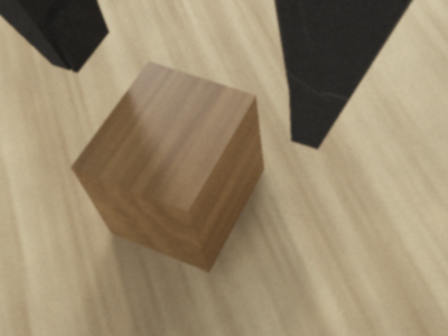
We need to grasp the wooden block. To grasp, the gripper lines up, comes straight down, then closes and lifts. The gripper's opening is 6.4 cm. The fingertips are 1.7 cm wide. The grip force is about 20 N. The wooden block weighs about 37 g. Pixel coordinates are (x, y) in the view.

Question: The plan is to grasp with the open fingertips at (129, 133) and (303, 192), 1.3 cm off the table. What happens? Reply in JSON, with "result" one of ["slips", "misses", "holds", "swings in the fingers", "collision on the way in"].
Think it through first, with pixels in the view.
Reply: Way in: clear.
The fingers overlap it by 2.8 cm from their tips.
Width at the pads: 3.6 cm
Once gripped, the pads press on it head-on.
Weight: about 37 g
Center of mass: (179, 168), 1.0 cm horizontally from the middle of where it's gripped
The pads can hold that.
Answer: {"result": "holds"}
